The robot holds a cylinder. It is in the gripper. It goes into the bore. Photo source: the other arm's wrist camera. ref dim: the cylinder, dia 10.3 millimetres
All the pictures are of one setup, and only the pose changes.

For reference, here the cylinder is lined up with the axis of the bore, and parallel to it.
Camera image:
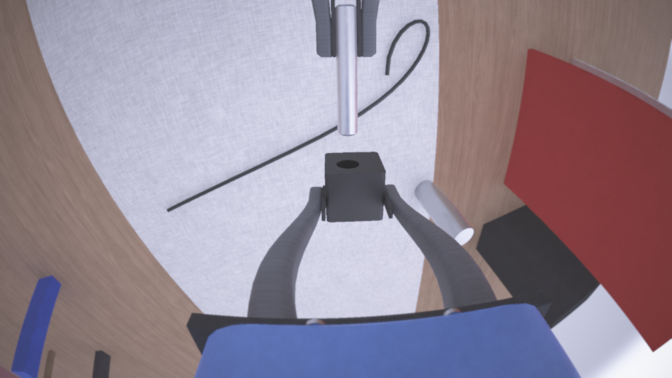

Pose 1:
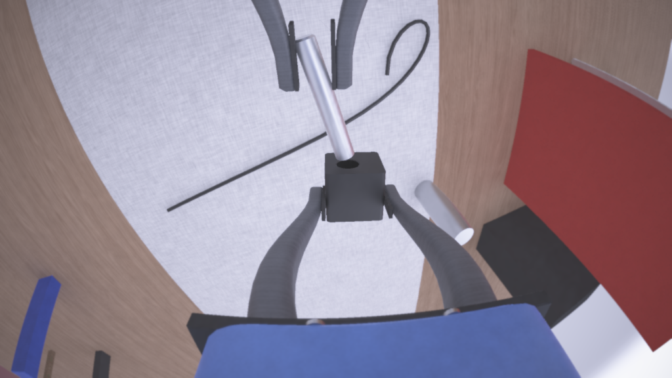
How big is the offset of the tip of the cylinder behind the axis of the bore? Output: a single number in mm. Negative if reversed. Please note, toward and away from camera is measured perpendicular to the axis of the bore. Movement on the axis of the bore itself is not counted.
-1.9
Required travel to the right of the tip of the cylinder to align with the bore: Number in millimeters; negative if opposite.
1.2
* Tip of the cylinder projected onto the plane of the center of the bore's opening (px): (345, 165)

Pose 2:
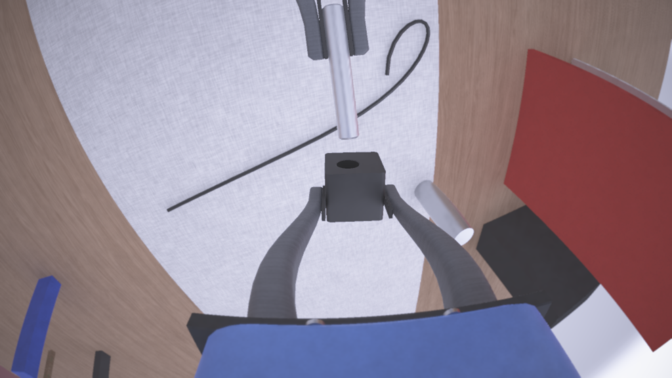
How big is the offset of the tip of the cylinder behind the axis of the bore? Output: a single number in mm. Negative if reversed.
-10.8
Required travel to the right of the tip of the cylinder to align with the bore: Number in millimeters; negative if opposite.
-0.7
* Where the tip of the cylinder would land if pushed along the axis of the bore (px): (349, 171)

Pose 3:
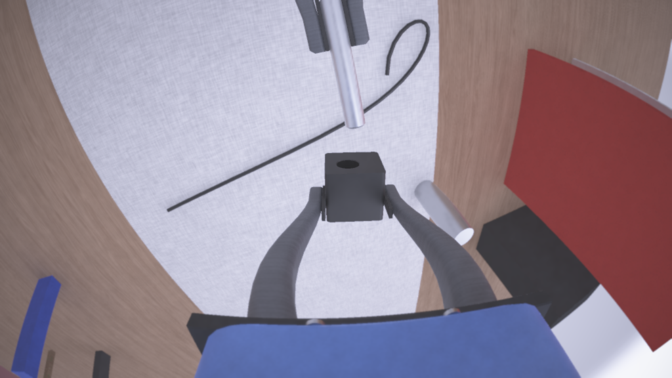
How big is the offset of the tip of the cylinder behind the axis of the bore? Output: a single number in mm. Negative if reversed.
-3.0
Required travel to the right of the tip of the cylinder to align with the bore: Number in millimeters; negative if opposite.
-4.2
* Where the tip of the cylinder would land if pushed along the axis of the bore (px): (355, 165)

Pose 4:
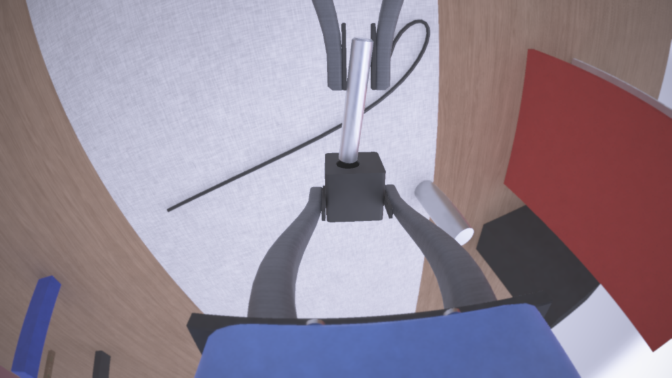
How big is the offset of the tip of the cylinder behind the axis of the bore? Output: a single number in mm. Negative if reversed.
2.6
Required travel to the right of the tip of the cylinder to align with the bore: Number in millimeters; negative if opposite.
0.1
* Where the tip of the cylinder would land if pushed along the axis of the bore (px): (347, 161)

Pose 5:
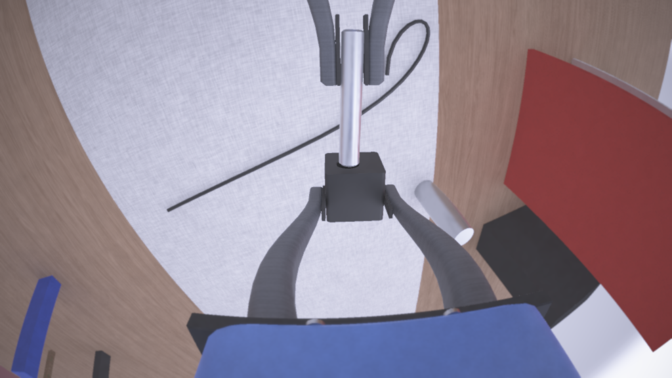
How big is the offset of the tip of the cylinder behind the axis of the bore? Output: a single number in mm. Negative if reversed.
-10.0
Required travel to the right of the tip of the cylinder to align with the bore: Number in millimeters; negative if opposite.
-0.6
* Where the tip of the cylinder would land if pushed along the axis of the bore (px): (348, 171)

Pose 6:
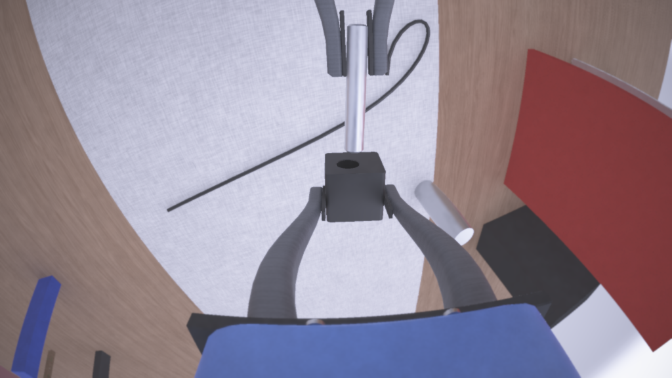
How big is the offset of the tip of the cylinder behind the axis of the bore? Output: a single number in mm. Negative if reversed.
0.2
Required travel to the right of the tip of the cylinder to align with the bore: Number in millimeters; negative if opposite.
-3.2
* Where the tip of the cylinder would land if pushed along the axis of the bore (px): (353, 163)

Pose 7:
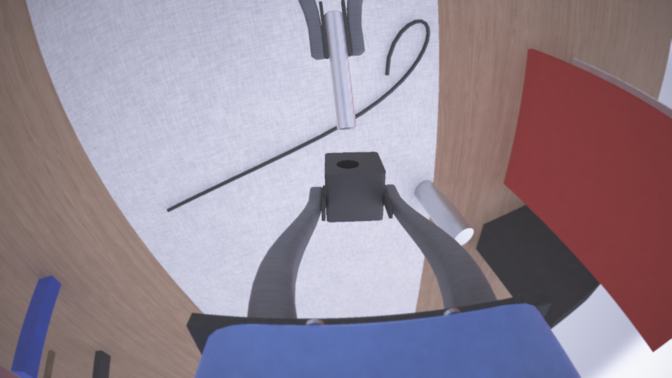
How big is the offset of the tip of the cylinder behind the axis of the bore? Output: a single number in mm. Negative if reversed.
4.6
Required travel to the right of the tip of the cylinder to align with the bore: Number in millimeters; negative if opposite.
0.4
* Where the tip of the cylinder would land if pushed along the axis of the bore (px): (347, 160)
